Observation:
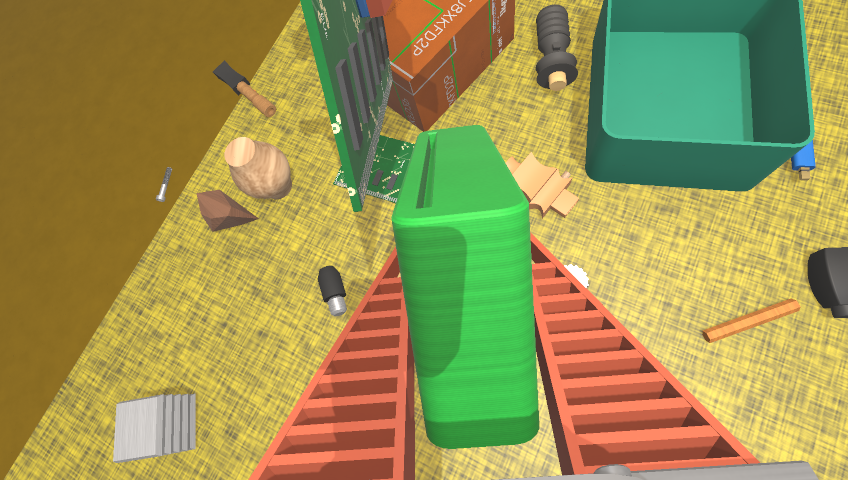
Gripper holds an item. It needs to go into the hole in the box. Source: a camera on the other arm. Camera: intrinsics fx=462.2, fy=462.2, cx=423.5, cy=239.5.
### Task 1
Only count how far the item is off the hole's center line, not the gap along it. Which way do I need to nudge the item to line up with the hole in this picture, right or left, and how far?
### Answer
Right, 12 mm
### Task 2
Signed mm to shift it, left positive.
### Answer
-12 mm
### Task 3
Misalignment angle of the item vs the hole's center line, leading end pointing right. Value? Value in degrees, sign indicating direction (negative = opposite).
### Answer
+1.2
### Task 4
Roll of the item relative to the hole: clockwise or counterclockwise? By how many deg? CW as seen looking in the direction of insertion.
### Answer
0.0 degrees
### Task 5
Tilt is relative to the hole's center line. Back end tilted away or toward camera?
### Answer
toward
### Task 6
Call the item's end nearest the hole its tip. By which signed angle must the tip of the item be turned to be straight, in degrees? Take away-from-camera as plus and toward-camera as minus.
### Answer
-12.6°
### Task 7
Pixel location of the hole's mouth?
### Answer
(428, 157)
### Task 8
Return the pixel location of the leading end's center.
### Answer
(379, 126)
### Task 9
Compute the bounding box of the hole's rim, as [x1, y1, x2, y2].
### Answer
[415, 132, 435, 205]
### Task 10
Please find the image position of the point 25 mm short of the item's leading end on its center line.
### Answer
(359, 24)
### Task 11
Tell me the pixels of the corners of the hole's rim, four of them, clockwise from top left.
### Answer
(428, 133), (435, 132), (429, 204), (415, 205)
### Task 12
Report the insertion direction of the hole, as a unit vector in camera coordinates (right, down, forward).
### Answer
[0.13, 0.92, 0.36]
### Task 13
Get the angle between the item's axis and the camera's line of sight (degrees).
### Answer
70.6 degrees
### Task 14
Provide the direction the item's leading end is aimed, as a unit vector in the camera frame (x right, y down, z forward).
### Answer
[0.13, 0.82, 0.56]
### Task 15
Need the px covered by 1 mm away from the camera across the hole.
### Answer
0.7
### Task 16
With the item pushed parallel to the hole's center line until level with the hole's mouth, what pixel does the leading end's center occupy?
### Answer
(385, 163)
